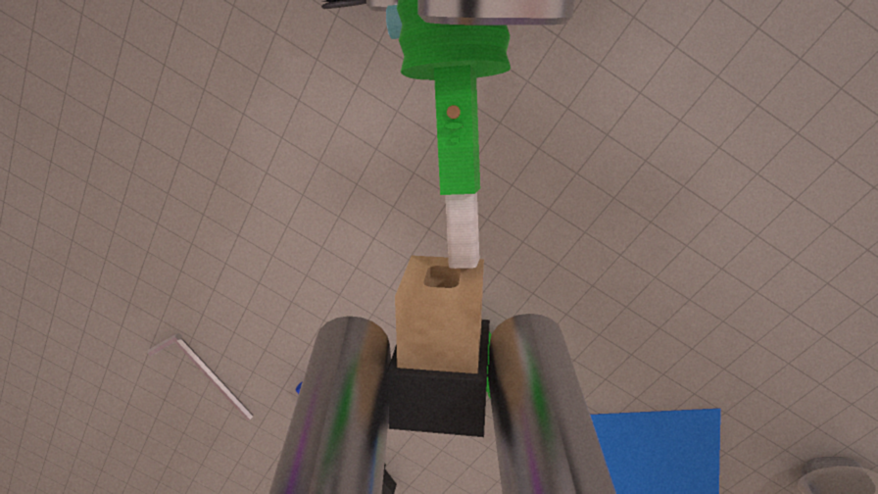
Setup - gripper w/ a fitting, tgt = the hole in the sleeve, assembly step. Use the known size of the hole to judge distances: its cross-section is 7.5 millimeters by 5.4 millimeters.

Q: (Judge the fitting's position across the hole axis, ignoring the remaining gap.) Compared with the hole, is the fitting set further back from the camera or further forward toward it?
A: Further back
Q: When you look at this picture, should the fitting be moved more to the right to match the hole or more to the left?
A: left
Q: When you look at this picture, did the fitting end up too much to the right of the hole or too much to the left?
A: right
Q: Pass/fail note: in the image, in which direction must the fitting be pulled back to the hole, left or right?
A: Left
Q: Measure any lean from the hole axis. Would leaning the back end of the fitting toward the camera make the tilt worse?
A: No
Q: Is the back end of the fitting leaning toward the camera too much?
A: No
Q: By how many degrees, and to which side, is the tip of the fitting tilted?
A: 4° to the right
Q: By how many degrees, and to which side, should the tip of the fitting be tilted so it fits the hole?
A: 4° to the left
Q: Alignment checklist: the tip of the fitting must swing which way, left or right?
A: left
